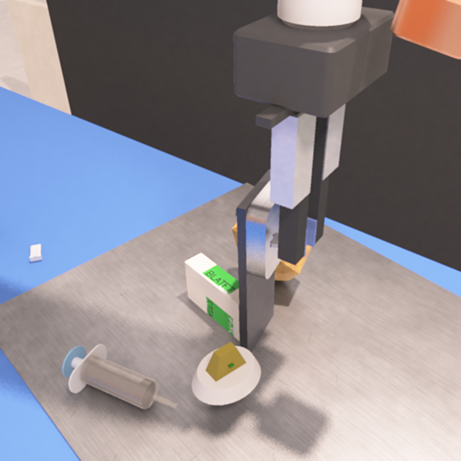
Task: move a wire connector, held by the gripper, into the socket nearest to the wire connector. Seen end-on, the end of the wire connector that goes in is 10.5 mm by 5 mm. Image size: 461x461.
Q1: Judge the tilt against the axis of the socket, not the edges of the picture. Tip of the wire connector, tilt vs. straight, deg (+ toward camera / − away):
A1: -18°
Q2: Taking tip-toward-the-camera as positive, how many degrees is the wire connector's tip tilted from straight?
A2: -18 degrees
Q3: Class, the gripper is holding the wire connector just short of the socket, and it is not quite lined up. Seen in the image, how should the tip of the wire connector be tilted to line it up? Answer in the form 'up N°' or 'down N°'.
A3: up 12°
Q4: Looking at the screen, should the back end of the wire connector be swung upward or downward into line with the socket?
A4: downward
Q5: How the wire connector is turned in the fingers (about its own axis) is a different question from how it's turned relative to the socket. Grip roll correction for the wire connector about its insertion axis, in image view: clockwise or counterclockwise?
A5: clockwise
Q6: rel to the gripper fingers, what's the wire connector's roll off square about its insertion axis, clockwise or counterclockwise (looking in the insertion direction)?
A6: counterclockwise
